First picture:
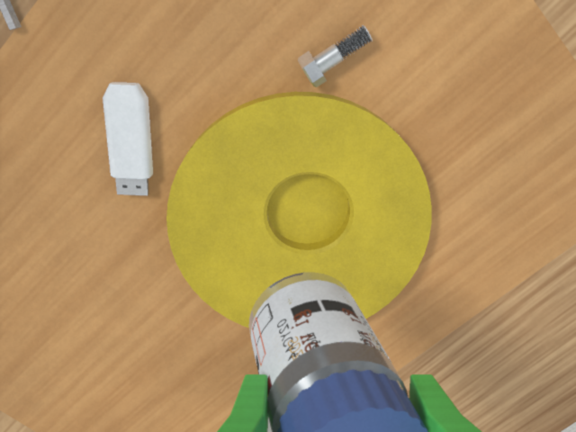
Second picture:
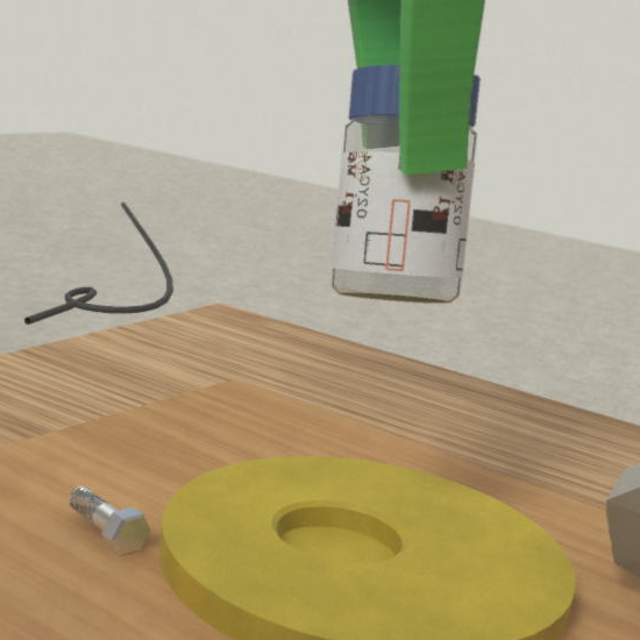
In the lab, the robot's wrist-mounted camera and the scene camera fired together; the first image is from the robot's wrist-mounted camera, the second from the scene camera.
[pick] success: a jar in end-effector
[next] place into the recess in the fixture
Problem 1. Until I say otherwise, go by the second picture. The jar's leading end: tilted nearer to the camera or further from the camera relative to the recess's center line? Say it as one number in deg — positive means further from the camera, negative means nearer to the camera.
-10
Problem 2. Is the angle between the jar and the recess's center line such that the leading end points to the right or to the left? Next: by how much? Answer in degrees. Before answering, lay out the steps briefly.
Leading end at [394, 297]
30 mm back along its center line: [405, 185]
If it were straight, that would be at [412, 187]
The difference has a component of 7.3 px to the left
At about 3.77 px/mm, that's 7.3 / 3.77 = 1.9 mm
Its tail end leans asin(1.9 / 30) = 4° that way, so its leading end points to the right
=> Right, 4°
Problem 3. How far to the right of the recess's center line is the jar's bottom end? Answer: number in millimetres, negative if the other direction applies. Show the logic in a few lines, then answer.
Leading end at [394, 297], recess at [339, 530]
Gap along the axis ≈ 74.9 mm
Pushed straight in, it lands at [354, 540]
Its miss has a component of 15.8 px to the right
Scale that way ≈ 3.31 px/mm
Offset = 15.8 / 3.31 = 4.8 mm
=> 4.8
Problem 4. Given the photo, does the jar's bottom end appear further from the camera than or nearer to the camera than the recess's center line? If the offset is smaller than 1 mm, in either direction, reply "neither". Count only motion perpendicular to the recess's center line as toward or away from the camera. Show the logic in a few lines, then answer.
The second picture: leading end at [394, 297], recess at [339, 530]
The first picture: leading end at [301, 316], recess at [308, 214]
Let g be the gap along the axis, d the offset away from the second picture's camera, and s the offset to the right in the second picture
s ≈ 4.8 mm
In the second picture it looks 65.2 mm out along the axis: 0.9 g + 0.43 d = 65.2
In the first picture it looks -6.8 mm across the axis (right is positive): 0.91 d - 0.41 s = -6.8
Solving: g = 75.0 mm, d = -5.3 mm
=> Nearer
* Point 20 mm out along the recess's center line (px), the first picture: [311, 233]
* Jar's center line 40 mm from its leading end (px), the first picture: [336, 405]
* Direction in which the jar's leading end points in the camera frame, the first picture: [-0.20, -0.39, 0.90]
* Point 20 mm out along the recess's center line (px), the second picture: [349, 470]
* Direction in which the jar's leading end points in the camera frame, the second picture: [-0.07, 0.98, 0.20]
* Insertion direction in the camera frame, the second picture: [-0.11, 0.92, 0.37]
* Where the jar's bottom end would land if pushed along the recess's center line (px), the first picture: [294, 220]
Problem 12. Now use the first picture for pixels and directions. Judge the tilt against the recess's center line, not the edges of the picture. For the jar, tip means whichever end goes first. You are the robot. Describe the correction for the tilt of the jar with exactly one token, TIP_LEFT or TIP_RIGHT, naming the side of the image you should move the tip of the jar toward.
TIP_RIGHT
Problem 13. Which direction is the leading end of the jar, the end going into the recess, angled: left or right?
left
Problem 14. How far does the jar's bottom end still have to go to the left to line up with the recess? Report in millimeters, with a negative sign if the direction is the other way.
-6.8
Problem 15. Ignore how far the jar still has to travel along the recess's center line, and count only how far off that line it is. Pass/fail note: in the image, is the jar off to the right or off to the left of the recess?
Off to the left
